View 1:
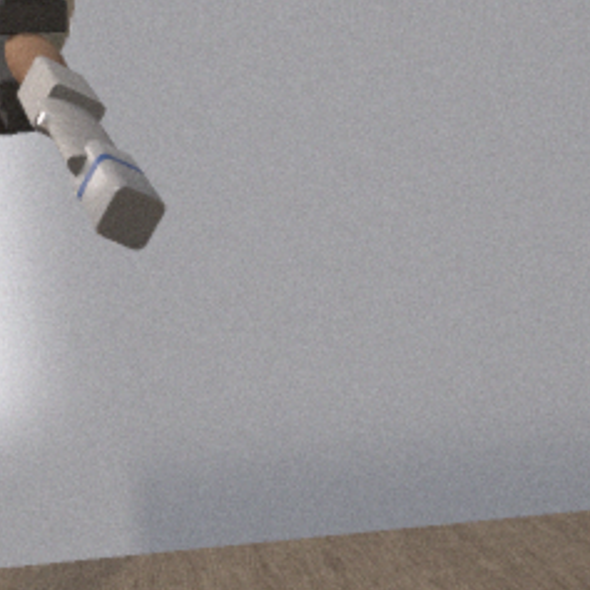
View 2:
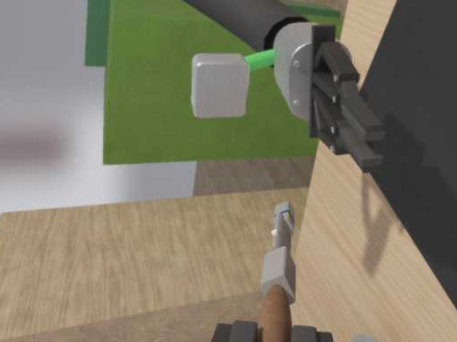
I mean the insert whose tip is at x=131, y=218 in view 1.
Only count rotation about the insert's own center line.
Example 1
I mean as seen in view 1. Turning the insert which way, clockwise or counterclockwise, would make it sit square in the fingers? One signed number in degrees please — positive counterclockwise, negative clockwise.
28.9
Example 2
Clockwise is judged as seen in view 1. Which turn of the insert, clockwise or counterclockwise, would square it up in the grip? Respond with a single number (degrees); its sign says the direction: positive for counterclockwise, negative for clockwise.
28.9
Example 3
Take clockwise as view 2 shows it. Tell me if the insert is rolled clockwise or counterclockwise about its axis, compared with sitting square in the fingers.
counterclockwise
